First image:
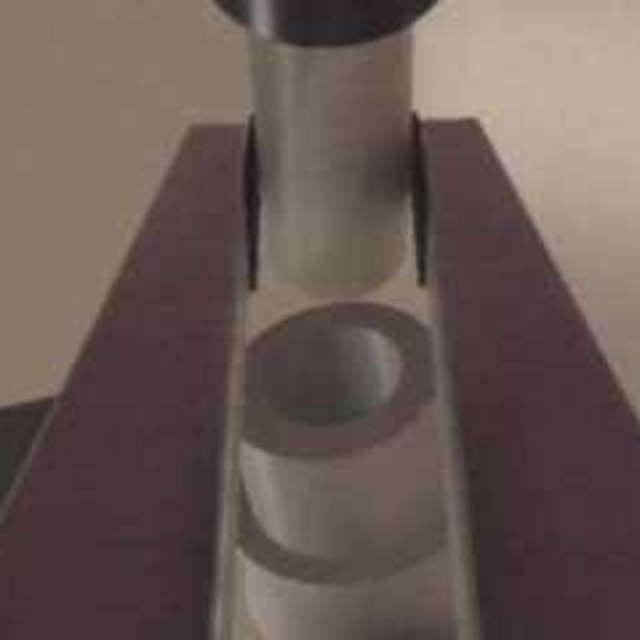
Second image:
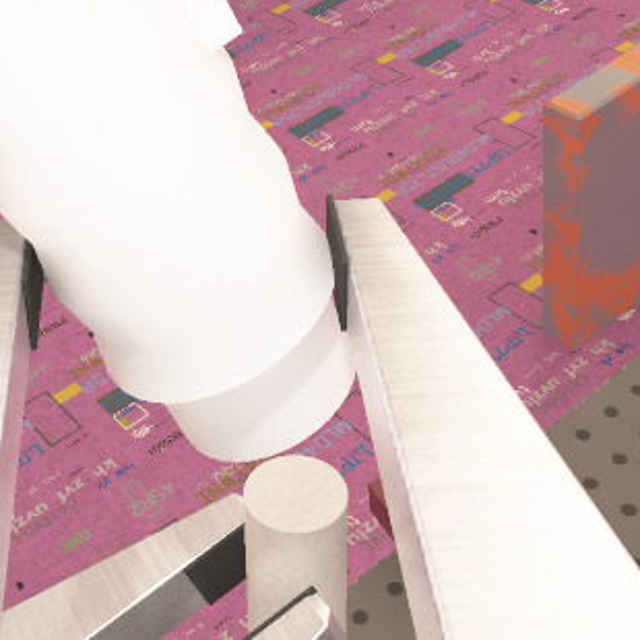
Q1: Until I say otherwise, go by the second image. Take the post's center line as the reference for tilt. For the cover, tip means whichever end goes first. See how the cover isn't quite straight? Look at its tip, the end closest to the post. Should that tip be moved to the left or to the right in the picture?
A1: Left
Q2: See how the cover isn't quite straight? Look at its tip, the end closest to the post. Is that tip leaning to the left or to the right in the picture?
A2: Right
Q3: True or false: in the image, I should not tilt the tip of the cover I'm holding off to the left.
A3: False
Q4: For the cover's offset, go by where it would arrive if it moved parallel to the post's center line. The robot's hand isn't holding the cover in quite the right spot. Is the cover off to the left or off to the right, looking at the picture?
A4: It's off to the left.
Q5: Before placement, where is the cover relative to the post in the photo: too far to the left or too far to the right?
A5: It's too far to the left.
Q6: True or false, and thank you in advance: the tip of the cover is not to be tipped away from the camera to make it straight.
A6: True
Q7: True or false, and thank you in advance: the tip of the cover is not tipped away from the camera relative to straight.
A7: False
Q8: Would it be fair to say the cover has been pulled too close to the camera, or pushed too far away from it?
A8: pulled
